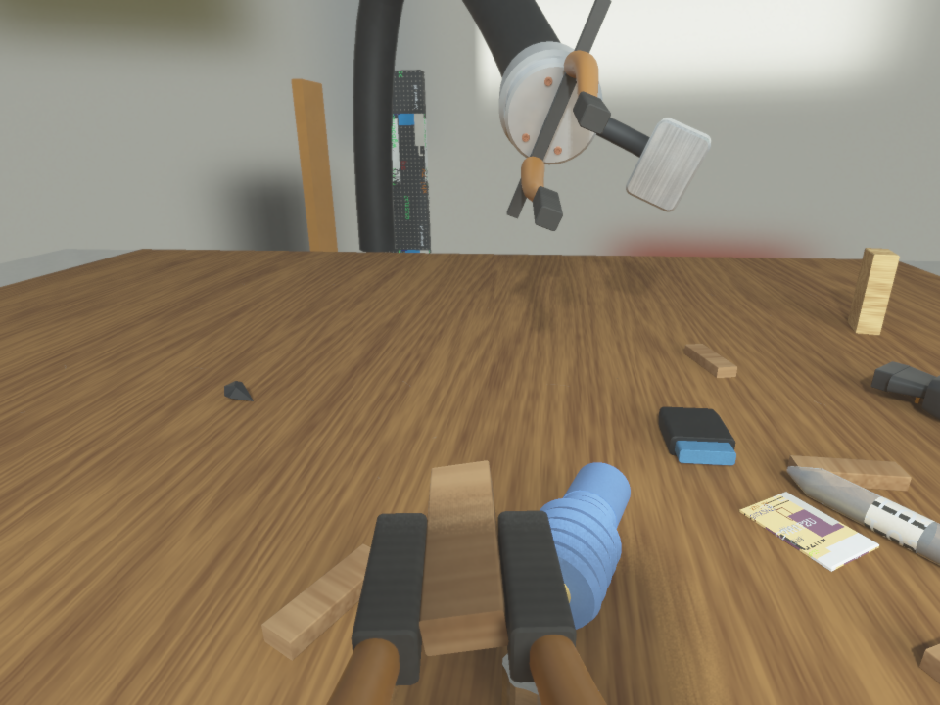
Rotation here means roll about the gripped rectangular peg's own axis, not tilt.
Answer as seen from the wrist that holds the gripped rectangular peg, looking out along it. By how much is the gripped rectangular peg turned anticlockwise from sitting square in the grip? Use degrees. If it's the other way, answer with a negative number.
8
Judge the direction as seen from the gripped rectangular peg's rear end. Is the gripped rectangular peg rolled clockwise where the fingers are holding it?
no
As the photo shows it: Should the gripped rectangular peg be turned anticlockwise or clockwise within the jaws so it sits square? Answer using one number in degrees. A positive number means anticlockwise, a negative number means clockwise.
-8
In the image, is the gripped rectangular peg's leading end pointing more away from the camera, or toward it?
away
